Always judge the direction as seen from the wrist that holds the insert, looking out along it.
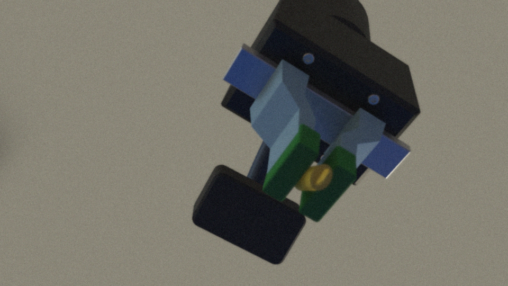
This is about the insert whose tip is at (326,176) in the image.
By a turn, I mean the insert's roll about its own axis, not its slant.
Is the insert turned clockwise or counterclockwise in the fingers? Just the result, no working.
counterclockwise
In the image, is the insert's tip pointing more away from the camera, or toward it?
toward
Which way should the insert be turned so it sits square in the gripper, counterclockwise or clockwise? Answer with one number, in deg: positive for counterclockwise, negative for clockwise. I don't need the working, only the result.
-5
